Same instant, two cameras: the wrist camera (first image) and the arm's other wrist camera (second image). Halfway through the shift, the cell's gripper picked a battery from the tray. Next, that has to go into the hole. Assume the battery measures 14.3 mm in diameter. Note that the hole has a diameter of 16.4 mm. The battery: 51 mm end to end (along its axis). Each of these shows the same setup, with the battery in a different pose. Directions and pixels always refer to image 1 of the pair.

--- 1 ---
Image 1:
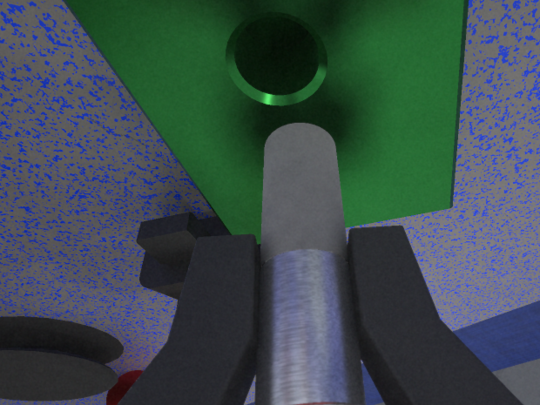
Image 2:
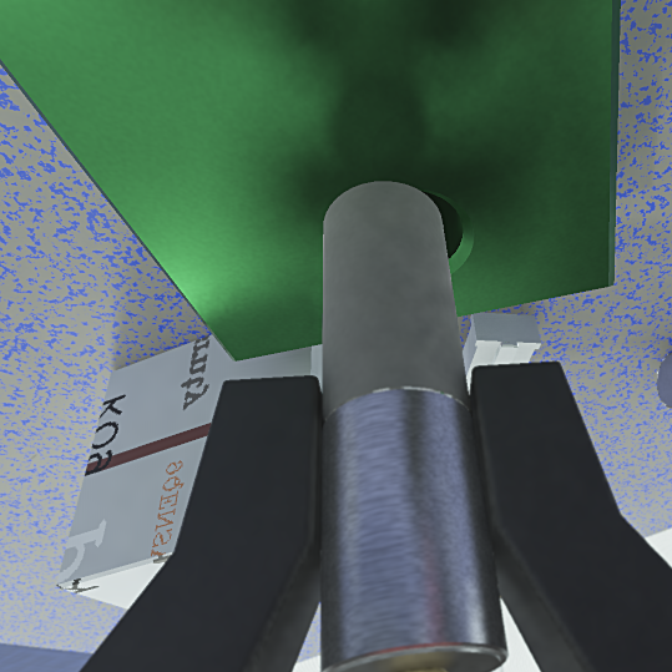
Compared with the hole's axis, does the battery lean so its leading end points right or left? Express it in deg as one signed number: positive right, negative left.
+1
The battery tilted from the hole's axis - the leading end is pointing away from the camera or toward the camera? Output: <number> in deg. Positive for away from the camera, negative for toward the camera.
0
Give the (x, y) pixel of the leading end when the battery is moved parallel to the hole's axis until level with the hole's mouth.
[298, 116]

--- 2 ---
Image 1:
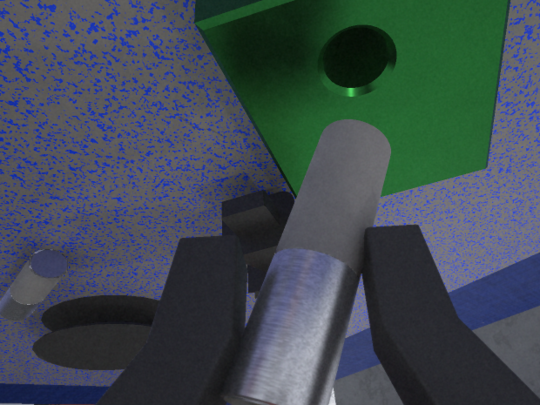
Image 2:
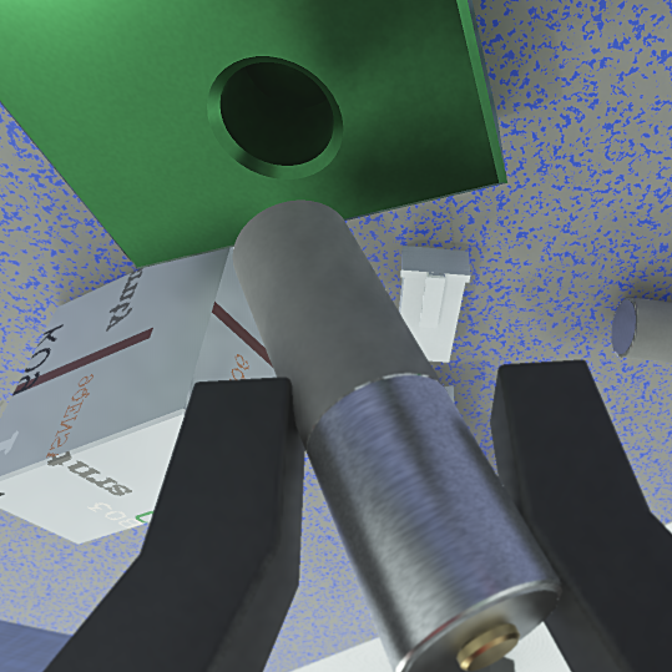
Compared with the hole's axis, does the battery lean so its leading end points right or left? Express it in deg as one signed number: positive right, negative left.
+23
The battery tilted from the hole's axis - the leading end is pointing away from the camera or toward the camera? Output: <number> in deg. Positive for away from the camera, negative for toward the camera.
+7
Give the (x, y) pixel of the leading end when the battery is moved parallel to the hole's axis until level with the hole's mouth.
[334, 61]

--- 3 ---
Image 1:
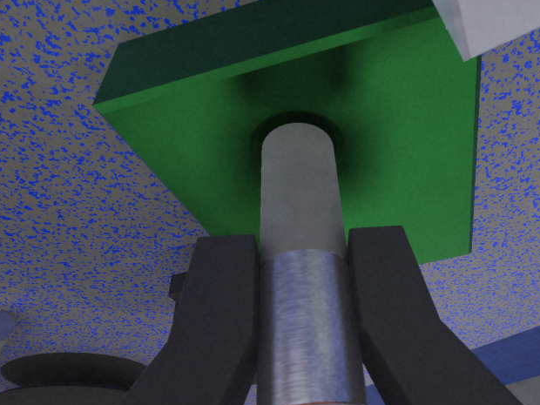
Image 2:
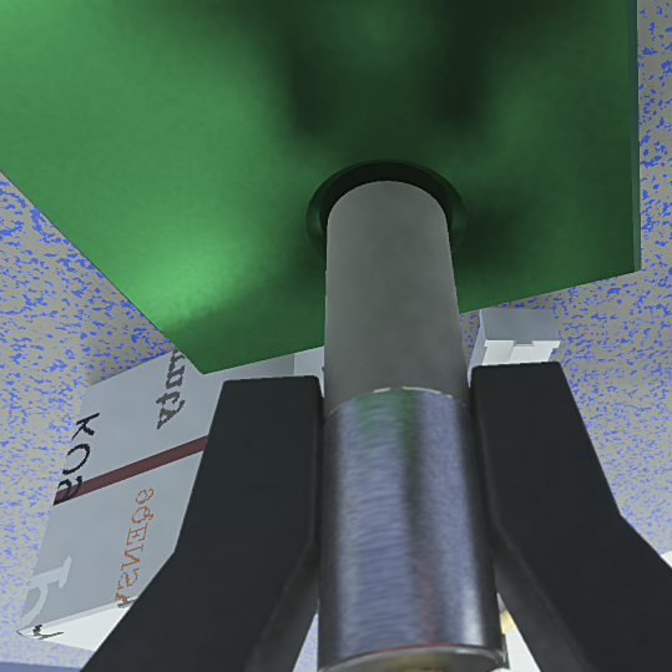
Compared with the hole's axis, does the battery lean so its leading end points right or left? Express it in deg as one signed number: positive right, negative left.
0
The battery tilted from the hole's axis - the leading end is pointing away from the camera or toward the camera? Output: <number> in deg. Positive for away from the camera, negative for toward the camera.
0
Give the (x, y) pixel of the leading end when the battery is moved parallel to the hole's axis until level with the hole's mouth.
[297, 149]

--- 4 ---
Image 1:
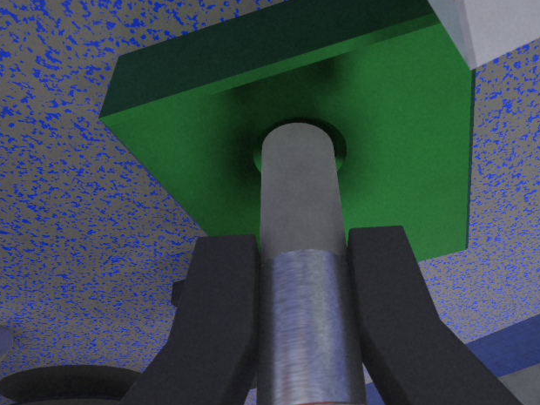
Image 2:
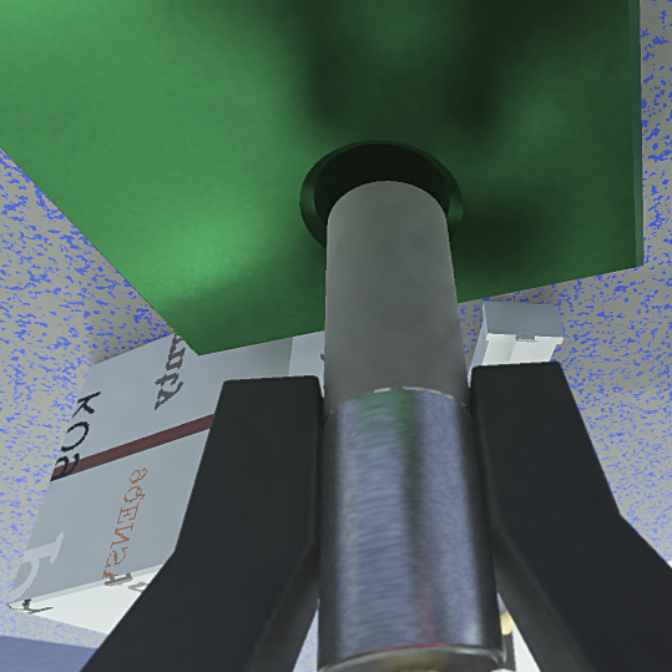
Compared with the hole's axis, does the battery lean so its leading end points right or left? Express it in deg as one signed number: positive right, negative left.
+3
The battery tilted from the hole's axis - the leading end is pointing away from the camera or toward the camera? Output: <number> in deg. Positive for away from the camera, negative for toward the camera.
0
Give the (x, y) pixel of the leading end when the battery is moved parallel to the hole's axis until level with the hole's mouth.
[297, 147]

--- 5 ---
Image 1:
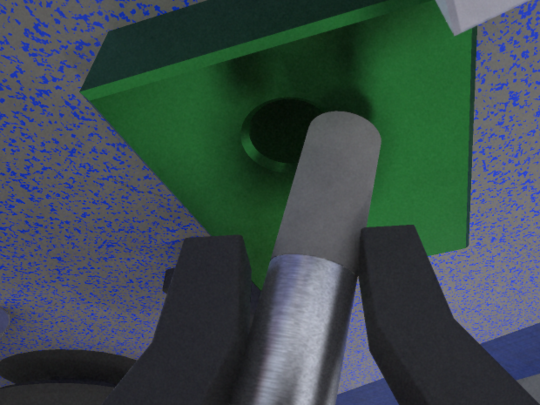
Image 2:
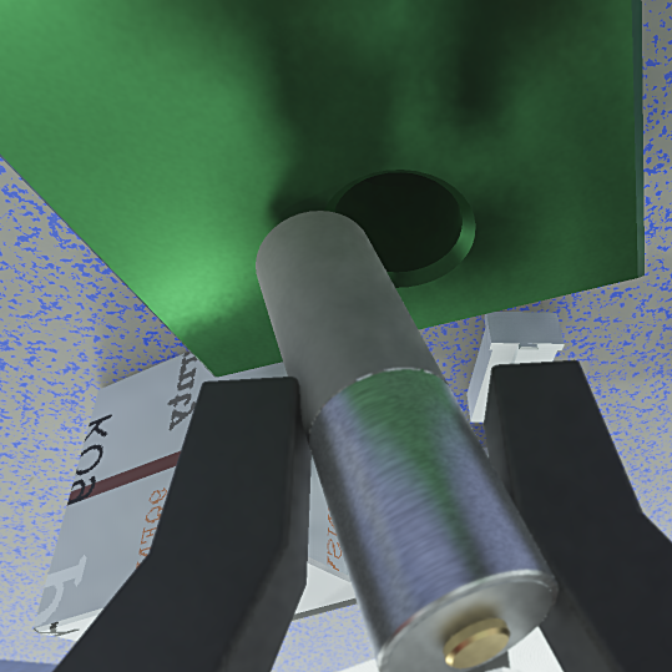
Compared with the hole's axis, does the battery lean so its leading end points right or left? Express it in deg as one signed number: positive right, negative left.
+17
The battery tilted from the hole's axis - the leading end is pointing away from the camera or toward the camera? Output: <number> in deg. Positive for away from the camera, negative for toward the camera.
-8
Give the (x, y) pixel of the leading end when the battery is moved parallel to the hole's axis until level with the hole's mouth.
[343, 129]

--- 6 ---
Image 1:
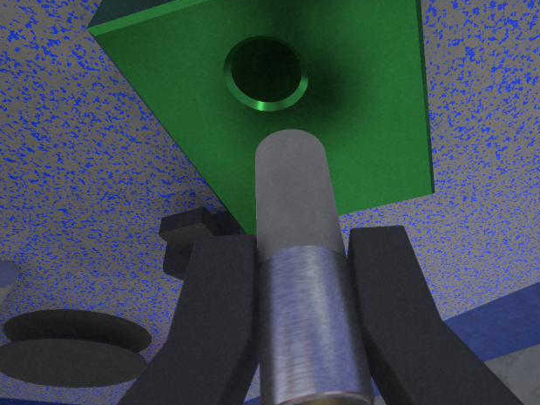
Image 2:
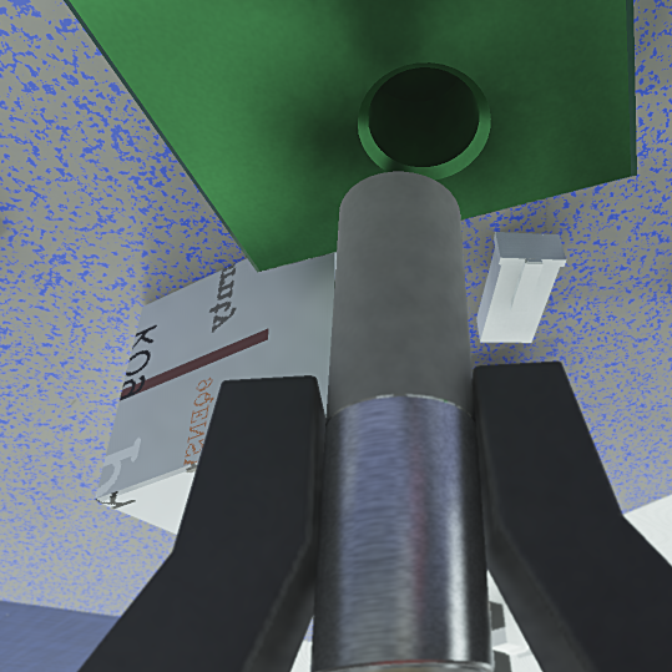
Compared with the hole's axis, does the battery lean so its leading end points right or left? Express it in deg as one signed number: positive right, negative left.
-2
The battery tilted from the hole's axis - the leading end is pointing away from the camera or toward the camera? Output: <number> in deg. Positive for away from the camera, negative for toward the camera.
+4
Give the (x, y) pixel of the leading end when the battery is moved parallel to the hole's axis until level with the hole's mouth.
[287, 89]
